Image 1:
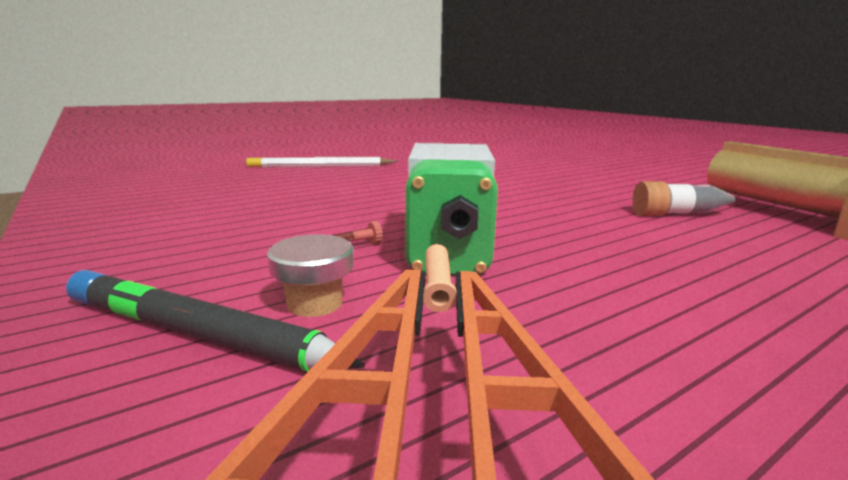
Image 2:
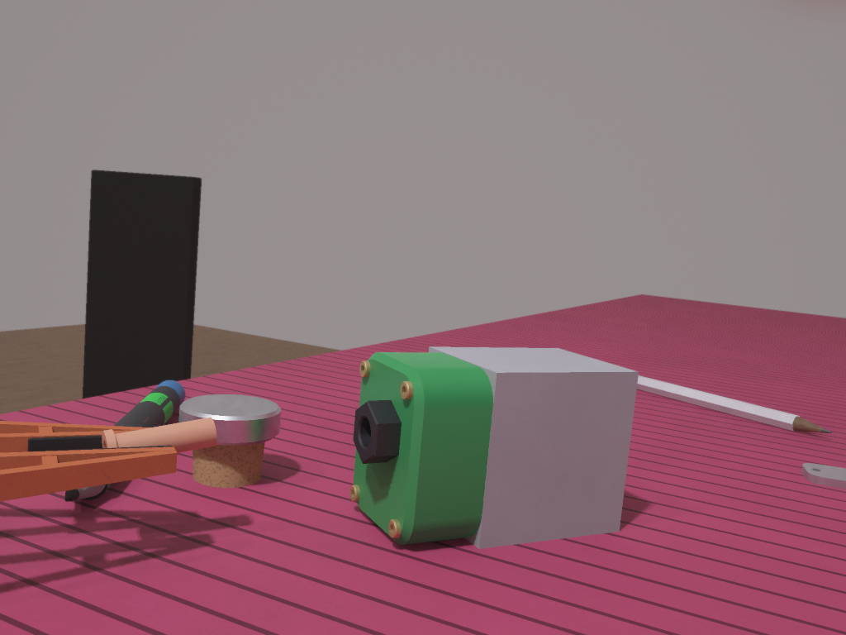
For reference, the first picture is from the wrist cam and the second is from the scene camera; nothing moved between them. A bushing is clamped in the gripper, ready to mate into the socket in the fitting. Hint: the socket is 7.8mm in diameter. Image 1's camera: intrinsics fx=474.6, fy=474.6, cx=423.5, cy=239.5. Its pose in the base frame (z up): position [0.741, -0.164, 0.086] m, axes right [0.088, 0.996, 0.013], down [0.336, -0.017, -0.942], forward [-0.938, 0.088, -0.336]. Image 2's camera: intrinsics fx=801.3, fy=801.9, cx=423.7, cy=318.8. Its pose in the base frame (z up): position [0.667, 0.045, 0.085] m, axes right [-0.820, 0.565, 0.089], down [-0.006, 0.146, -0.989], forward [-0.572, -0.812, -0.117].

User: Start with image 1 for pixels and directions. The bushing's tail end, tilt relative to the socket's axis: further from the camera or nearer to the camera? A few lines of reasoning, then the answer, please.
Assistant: If it were straight, the bushing would be seen about 21° from end-on
It's seen about 29° from end-on
Its tail end leans 29 - 21 = 8° further from the camera, so its tip points nearer to the camera
=> Further
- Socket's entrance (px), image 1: (459, 219)
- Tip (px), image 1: (436, 254)
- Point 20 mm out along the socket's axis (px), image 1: (461, 235)
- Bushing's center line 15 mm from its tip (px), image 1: (438, 278)
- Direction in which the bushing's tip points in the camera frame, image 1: [-0.01, -0.46, 0.89]
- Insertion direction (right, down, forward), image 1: [0.04, -0.34, 0.94]
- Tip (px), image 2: (212, 431)
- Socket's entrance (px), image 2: (364, 432)
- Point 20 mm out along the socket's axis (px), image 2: (291, 435)
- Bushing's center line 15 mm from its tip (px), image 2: (151, 442)
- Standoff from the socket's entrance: 37.9 mm
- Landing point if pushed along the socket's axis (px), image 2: (351, 426)
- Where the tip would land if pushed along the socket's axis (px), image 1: (438, 220)
